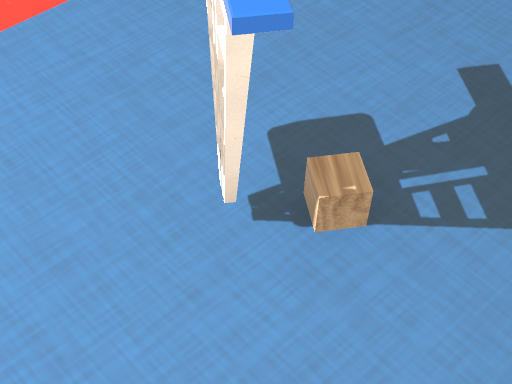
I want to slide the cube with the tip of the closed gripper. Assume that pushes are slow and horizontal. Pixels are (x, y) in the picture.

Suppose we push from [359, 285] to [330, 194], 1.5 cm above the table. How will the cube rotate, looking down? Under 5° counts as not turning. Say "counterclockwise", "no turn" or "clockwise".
clockwise
